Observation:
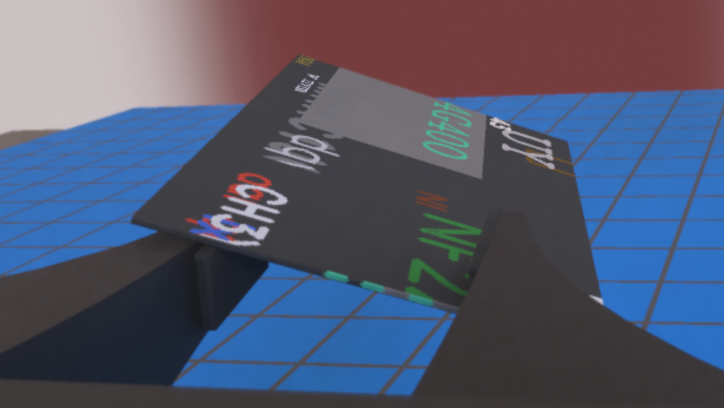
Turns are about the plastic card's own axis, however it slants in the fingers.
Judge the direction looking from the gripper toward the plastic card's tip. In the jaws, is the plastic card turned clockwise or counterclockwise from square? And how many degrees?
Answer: 18° clockwise

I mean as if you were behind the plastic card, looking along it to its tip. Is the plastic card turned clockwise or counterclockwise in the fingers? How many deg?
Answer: 18° clockwise
